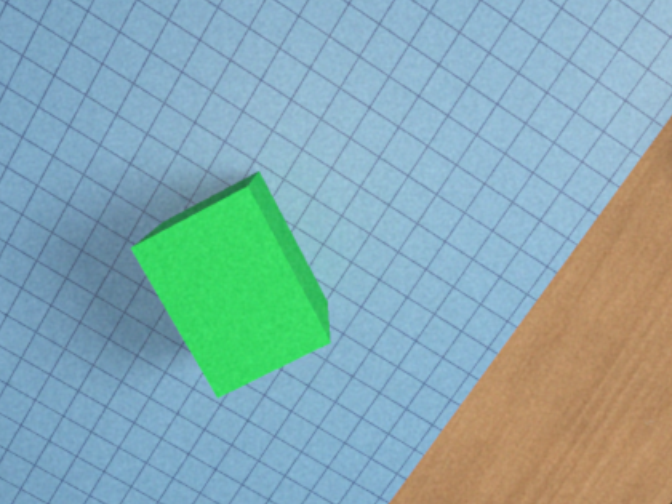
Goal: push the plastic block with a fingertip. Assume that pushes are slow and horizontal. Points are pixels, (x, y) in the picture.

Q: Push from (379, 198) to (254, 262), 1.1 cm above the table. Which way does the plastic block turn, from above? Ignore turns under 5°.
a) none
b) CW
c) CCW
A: a
